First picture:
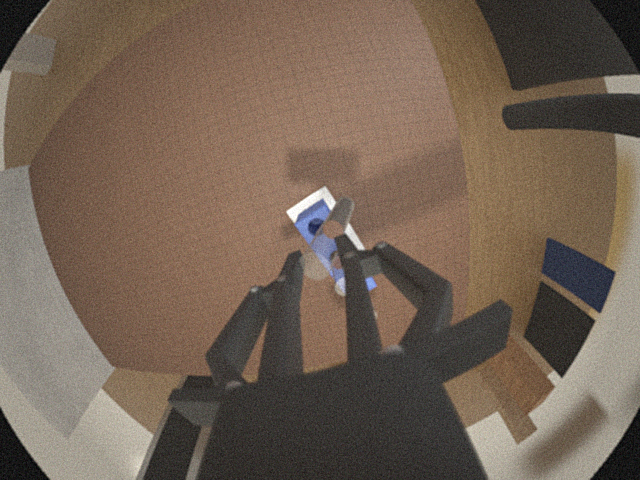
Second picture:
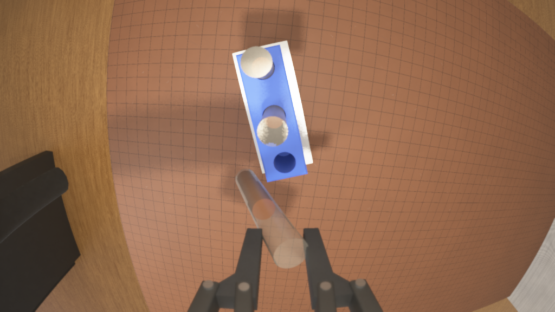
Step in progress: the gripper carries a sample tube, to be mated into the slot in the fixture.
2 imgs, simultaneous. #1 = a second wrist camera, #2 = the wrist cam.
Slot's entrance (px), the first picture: [317, 227]
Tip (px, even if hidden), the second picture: [245, 178]
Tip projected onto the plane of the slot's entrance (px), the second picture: [245, 176]
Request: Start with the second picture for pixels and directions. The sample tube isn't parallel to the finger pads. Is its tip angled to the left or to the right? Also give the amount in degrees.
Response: 18° left
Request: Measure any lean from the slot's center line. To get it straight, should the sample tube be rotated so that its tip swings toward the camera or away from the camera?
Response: Toward the camera
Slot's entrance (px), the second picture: [284, 162]
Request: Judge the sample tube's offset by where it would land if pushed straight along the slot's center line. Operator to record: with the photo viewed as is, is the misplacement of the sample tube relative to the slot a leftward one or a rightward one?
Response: Leftward
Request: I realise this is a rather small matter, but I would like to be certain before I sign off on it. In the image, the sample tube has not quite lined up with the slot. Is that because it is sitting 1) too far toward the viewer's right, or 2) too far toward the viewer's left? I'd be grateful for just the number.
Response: 2
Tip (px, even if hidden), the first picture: [345, 204]
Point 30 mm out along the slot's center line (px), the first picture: [317, 235]
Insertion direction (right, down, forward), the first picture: [-0.03, -0.32, 0.95]
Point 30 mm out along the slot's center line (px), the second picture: [285, 175]
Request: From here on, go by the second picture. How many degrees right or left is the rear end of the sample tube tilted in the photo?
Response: 18° right.
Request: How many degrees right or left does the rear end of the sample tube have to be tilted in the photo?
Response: 18° left.
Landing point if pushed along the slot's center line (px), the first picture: [344, 203]
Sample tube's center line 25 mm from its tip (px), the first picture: [341, 212]
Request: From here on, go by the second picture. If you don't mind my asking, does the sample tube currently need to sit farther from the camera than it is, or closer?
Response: closer
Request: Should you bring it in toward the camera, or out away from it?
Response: In toward the camera
